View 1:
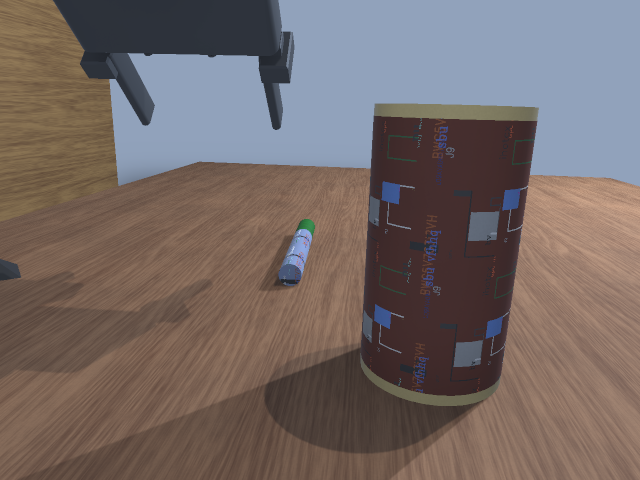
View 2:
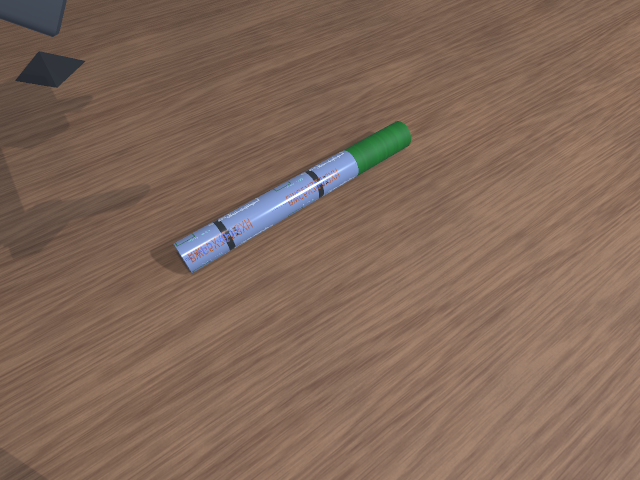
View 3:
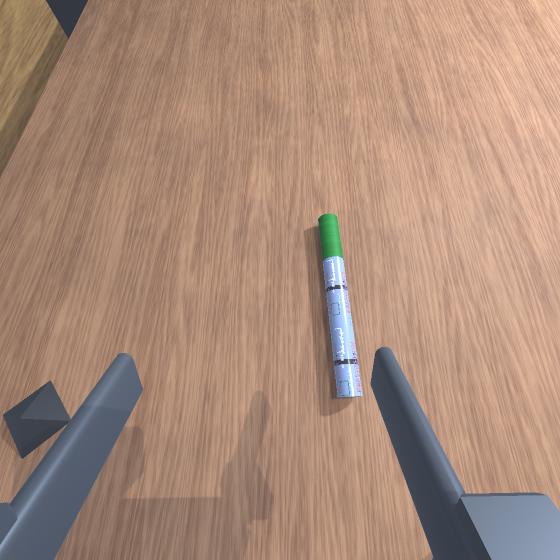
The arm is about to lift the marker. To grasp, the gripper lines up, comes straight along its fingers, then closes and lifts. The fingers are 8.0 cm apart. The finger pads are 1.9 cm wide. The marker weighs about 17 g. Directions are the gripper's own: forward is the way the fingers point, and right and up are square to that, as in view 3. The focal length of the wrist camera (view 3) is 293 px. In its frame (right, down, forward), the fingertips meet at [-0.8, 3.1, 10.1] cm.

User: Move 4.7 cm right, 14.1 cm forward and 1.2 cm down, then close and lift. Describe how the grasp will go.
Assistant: It's held firmly, and lifts cleanly.

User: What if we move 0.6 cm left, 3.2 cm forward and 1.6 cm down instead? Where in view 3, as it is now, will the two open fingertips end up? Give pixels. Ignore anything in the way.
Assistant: [164, 347] and [335, 343]

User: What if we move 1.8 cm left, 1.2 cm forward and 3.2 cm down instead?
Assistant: [126, 410] and [312, 406]

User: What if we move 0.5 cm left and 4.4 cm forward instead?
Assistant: [168, 305] and [335, 300]

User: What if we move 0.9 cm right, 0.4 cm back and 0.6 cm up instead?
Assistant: [157, 366] and [406, 360]

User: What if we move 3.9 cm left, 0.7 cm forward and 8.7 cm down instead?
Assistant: [109, 494] and [269, 491]
